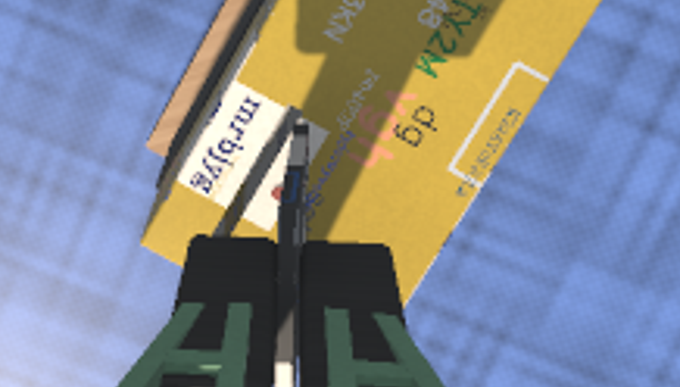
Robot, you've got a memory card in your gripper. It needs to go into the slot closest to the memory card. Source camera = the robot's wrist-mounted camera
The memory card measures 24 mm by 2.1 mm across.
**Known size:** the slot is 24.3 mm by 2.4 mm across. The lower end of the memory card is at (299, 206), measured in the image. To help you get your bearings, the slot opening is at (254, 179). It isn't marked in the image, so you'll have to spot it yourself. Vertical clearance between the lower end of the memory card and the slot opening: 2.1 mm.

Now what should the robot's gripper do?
Tilt the memory card's back end 3° to the right, pivoting on its leading end. Roll it 28° clockwise, as seen from its back end. Shift the memory card 7 mm to the left and 3 mm toward the viewer. Then guide it straight in.
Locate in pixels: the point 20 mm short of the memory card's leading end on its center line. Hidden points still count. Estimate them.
(291, 266)
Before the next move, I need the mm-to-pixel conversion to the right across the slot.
7.1
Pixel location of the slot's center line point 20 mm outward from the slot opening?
(247, 239)
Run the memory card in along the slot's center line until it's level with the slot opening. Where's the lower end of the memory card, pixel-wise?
(299, 200)
